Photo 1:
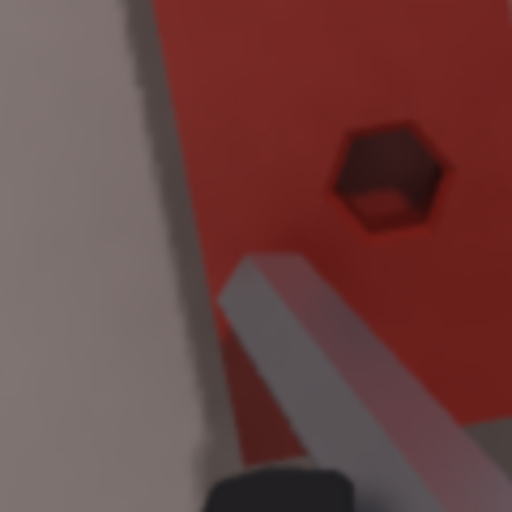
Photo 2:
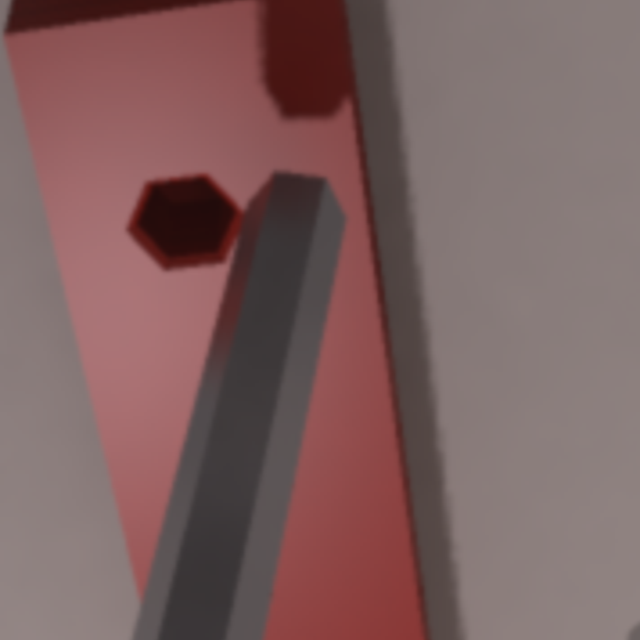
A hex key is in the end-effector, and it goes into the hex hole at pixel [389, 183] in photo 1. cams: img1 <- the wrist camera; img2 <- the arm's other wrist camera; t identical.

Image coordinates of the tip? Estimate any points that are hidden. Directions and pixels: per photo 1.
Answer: (270, 299)
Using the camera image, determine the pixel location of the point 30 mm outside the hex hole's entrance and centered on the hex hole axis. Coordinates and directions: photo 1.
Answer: (411, 259)
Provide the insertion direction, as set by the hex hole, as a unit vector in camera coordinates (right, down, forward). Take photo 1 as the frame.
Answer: [-0.02, -0.09, 1.00]
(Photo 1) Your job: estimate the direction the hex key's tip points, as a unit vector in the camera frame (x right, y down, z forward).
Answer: [-0.14, -0.06, 0.99]
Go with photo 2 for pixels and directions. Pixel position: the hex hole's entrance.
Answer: (185, 222)
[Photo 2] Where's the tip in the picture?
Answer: (297, 207)
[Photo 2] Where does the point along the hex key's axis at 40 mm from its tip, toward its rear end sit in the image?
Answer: (207, 598)
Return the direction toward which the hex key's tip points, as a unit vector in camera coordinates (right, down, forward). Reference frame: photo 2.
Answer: [0.22, -0.63, 0.74]
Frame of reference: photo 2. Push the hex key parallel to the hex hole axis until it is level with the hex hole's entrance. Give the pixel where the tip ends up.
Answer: (297, 150)
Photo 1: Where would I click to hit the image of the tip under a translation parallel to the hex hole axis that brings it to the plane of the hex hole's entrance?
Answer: (271, 277)
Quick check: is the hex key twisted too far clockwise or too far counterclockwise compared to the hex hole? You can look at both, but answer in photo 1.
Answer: clockwise
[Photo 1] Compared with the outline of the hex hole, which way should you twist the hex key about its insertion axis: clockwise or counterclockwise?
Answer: Twist it counterclockwise.
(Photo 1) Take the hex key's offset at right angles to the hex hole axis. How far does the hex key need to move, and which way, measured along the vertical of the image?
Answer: 6.5 mm toward the top
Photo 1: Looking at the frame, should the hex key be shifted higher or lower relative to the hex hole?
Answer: Higher
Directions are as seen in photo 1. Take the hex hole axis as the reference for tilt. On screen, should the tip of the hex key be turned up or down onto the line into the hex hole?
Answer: up
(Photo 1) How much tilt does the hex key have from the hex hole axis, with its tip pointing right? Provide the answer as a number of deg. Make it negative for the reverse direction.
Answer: -7
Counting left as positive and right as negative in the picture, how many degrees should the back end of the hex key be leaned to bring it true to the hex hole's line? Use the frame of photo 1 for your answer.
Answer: 7°
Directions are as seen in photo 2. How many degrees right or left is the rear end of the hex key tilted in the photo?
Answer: 7° left.
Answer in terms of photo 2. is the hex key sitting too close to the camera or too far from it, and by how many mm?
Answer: too close to the camera, 6.5 mm
